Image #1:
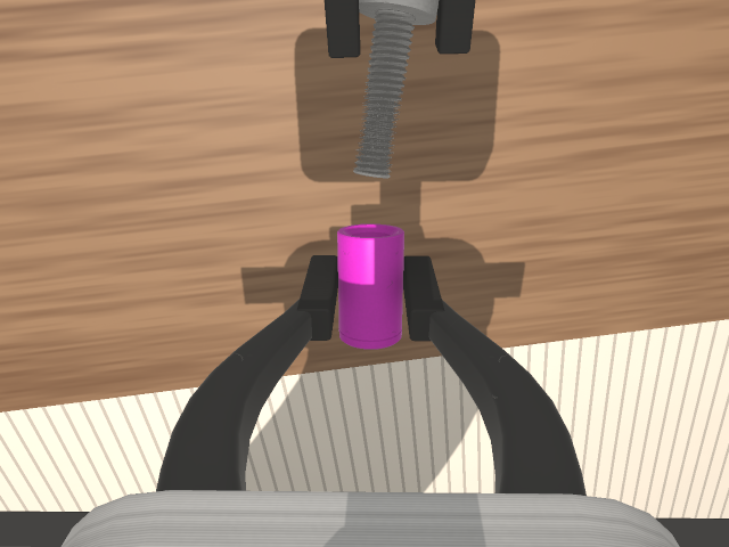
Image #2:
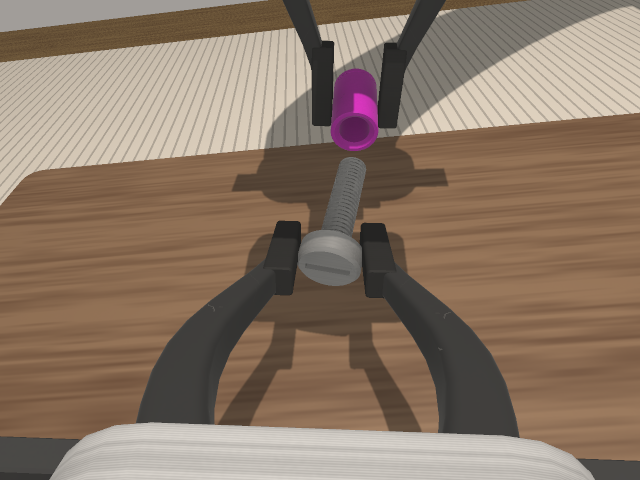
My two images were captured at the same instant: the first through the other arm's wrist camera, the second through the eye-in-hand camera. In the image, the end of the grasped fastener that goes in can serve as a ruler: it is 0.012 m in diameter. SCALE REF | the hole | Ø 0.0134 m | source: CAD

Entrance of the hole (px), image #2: (354, 132)
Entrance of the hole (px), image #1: (370, 230)
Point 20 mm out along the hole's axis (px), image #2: (353, 162)
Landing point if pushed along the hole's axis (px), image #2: (353, 142)
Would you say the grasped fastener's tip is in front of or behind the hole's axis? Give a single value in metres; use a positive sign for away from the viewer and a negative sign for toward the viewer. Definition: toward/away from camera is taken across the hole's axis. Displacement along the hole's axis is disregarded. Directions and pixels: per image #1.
0.0055
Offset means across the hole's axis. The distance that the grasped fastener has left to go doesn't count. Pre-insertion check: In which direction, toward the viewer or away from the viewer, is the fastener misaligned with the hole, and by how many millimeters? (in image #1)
Away from the viewer, 5.5 mm
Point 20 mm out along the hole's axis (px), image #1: (371, 164)
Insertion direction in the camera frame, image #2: [0.07, -0.78, 0.63]
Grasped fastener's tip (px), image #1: (371, 175)
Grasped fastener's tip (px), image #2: (352, 167)
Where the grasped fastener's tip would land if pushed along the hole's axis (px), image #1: (371, 226)
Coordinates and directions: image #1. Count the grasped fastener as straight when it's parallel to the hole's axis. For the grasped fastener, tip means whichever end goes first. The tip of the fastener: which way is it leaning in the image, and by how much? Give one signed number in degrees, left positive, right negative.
8°
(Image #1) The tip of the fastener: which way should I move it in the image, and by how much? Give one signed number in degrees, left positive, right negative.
-8°
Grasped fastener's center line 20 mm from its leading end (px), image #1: (381, 107)
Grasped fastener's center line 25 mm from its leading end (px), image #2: (342, 210)
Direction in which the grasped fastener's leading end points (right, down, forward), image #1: [-0.15, 0.94, 0.30]
